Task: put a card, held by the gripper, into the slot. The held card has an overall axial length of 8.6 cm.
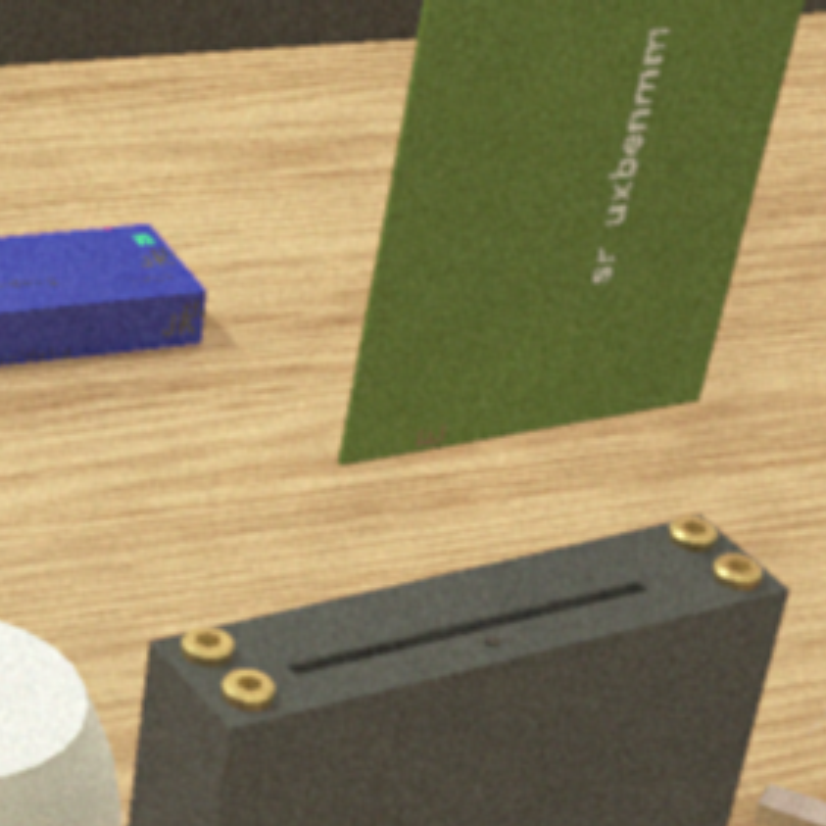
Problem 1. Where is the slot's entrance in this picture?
(474, 625)
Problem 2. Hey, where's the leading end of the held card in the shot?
(524, 432)
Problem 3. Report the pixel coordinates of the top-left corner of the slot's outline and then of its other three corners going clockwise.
(289, 664), (638, 581), (647, 589), (298, 673)
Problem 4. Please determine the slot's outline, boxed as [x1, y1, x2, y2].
[289, 581, 647, 673]
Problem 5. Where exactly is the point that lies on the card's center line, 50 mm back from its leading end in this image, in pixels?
(615, 32)
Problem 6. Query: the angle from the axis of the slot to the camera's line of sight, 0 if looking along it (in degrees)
57 degrees
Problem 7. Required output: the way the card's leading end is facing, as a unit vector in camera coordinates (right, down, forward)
[-0.17, 0.80, 0.58]
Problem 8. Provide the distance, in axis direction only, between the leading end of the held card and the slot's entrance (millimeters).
35 mm
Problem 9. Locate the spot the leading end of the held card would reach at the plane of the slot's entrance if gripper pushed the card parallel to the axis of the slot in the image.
(477, 676)
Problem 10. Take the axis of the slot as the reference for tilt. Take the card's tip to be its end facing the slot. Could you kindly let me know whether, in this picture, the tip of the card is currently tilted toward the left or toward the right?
The tip is tilted toward the left.
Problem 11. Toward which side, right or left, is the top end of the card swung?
right
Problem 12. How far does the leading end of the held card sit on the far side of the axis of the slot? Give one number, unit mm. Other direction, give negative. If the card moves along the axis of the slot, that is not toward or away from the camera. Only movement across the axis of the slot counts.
-12
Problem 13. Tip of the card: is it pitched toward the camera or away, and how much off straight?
Toward, 2°
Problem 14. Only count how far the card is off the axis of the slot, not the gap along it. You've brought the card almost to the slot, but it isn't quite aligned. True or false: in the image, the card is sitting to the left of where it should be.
False
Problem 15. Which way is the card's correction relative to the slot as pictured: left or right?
Left
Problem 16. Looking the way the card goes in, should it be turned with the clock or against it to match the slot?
With it
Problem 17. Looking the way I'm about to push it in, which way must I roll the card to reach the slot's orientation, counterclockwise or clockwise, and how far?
Clockwise, 2°.
